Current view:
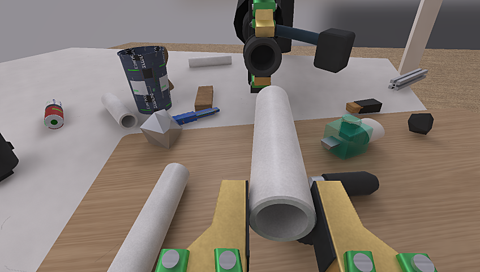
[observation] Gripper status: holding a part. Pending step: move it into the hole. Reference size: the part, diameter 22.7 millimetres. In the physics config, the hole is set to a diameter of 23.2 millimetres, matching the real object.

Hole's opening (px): (262, 58)
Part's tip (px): (272, 100)
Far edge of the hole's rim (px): (265, 70)
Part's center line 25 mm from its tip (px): (273, 116)
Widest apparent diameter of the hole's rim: 26 px
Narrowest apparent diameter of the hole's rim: 25 px
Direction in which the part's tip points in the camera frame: [0.11, -0.52, 0.85]
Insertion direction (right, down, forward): [0.04, -0.52, 0.85]
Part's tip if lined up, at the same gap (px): (268, 80)
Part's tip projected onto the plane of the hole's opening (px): (265, 74)
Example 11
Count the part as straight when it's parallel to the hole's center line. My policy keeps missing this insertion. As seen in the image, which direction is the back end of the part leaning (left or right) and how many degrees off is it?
Left, 3 degrees
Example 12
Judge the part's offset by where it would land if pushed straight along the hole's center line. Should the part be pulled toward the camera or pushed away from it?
pulled
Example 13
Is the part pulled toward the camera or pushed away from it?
pushed
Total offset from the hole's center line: 14.9 mm
